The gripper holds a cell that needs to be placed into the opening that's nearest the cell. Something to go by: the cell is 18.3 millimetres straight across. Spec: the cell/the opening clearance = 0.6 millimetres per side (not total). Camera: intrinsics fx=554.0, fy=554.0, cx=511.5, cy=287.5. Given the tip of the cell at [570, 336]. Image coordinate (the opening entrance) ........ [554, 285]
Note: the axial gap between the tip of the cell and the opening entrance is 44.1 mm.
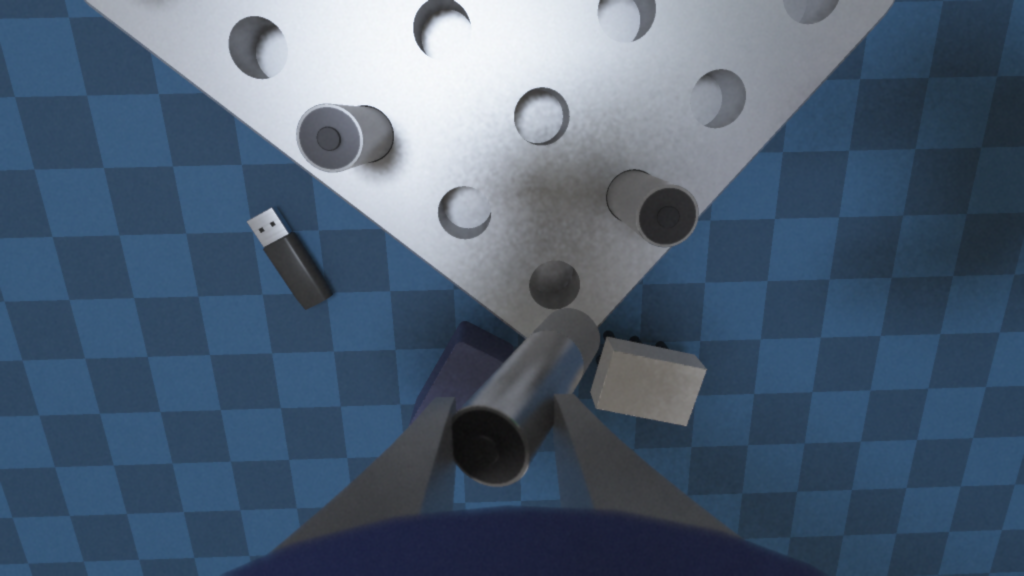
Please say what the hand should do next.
Tilt the cell's back end 21° right and 8° farther from the camera, pivoting on its leading end. Shift the cell 3.1 mm closer to the camera. Then push it straight in.
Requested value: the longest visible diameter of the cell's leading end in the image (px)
60 px
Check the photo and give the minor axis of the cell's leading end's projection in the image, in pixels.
54 px
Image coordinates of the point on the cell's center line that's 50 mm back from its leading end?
[512, 412]
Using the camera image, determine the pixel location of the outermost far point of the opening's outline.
[562, 308]
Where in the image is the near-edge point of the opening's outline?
[546, 261]
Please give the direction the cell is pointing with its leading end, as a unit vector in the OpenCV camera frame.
[0.35, -0.26, 0.90]
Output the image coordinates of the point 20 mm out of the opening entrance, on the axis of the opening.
[560, 301]
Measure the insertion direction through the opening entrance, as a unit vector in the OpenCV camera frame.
[-0.02, -0.29, 0.96]
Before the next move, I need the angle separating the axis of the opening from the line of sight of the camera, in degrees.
18°
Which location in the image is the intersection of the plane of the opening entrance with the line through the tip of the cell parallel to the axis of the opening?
[556, 292]
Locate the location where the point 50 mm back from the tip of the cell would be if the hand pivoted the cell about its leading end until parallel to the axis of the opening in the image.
[599, 422]
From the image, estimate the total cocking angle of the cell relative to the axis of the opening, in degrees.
22°
